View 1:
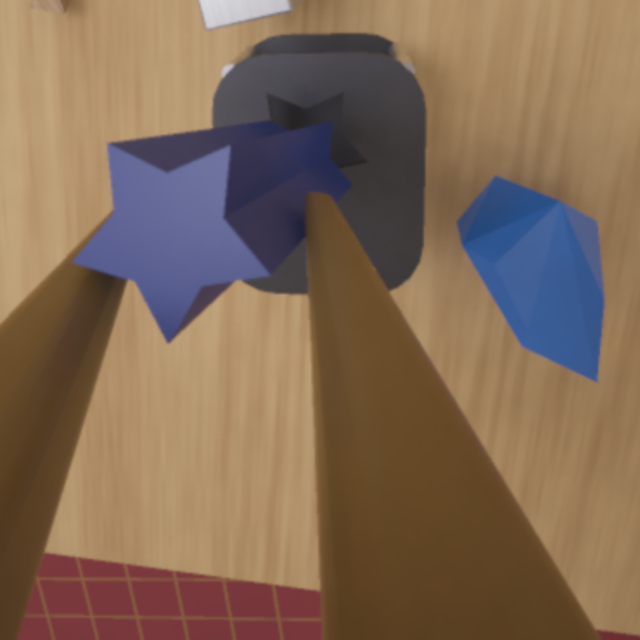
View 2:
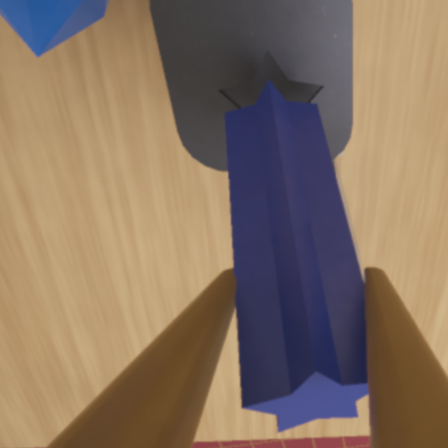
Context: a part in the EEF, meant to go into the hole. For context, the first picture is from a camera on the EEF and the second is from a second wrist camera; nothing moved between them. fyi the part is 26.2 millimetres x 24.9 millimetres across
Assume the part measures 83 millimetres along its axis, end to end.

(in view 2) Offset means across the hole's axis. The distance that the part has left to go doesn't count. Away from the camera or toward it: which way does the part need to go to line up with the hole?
away
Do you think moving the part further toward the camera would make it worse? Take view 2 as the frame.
Yes
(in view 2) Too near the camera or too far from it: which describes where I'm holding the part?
Too near the camera.
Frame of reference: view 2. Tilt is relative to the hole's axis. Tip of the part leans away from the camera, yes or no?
No
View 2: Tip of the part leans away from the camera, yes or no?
No
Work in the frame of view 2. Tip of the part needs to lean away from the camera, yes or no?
Yes
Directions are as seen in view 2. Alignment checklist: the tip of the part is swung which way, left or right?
left
